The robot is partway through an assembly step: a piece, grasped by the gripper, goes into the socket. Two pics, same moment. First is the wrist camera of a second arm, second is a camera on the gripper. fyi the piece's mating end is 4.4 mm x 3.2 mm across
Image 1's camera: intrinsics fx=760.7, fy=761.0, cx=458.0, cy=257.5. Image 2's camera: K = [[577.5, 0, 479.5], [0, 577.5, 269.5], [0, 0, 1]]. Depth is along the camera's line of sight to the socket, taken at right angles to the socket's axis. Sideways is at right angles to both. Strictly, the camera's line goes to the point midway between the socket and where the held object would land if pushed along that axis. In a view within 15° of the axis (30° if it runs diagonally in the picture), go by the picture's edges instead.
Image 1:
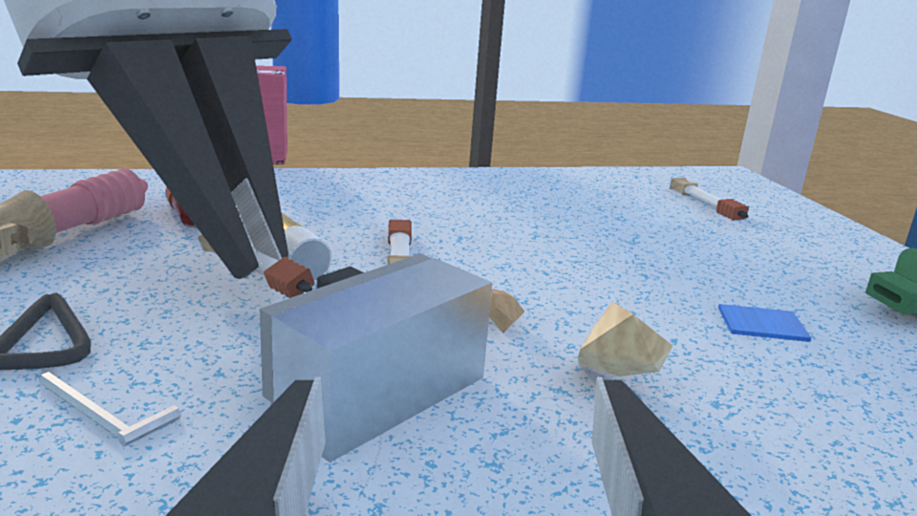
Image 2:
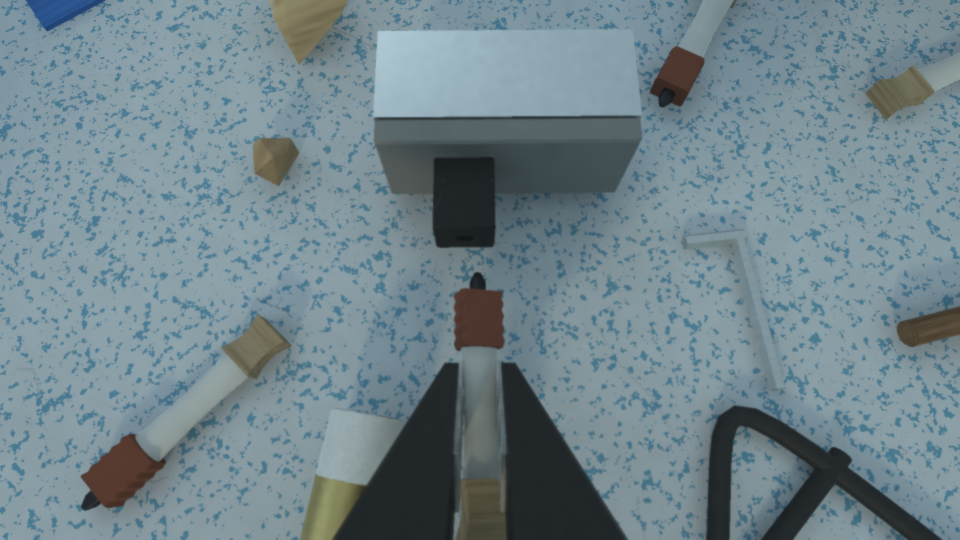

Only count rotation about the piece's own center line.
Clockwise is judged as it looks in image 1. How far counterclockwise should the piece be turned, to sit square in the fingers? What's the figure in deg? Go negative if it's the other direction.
-20
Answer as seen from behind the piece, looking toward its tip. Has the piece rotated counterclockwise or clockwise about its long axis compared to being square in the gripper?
Clockwise
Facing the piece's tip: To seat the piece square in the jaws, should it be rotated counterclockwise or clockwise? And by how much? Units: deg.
20 degrees clockwise
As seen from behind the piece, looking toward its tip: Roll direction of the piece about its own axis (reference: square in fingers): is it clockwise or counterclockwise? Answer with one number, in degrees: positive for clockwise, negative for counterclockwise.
20
